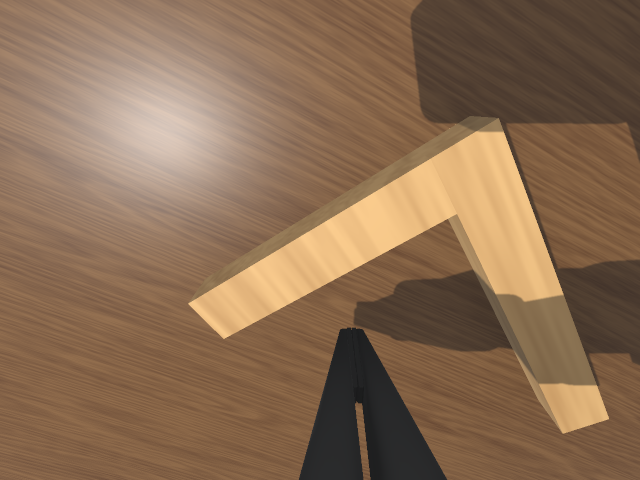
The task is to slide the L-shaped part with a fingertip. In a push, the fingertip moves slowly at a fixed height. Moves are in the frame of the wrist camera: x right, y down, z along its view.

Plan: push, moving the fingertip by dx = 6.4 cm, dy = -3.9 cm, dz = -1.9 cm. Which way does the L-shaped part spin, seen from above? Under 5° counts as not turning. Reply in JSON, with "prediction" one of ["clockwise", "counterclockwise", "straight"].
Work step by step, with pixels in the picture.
The push goes from (350, 334) to (556, 232).
In the picture, it goes mostly right.
The center of mass is at (444, 283). Projected to the push's height, it's at (447, 286).
The push's line passes through the center of mass.
Pushing right, through the center of mass, slides it with almost no turn.
Answer: {"prediction": "straight"}
